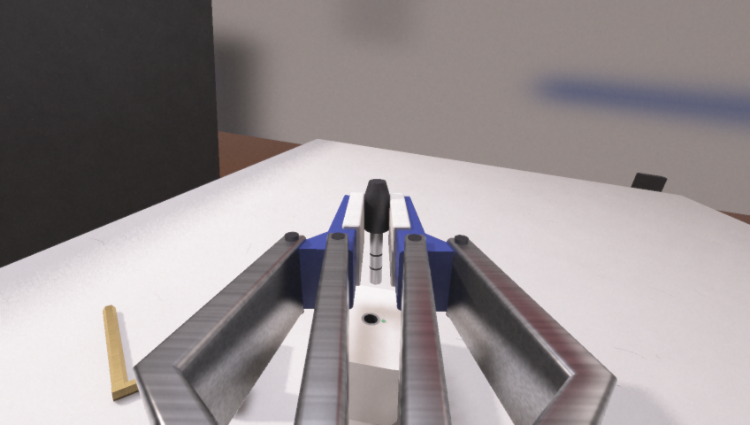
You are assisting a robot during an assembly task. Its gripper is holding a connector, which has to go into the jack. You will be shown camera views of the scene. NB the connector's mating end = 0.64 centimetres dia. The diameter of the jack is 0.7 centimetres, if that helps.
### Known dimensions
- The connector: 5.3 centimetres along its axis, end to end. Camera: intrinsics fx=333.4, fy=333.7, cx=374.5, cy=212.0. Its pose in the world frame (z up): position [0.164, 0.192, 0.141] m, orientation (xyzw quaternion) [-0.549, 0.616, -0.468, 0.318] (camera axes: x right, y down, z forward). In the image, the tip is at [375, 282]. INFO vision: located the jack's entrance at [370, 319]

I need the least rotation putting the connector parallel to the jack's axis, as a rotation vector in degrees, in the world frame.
[6, -1, 0]
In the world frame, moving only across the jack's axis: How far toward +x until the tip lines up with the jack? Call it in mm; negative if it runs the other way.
-10.2
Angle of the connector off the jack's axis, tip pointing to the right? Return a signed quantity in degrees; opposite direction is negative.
+6
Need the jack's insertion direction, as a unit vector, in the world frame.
[0.00, 0.00, -1.00]
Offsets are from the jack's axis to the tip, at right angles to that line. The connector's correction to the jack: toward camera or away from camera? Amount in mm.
Toward camera, 10.6 mm.
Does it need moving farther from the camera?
No.
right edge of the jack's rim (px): [377, 320]
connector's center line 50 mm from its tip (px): [377, 187]
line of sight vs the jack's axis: 51 deg
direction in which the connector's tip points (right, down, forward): [-0.02, 0.93, 0.36]
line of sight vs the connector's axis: 57 deg
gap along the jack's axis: 14.3 mm
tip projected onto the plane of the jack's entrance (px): [372, 305]
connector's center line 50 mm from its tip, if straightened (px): [389, 188]
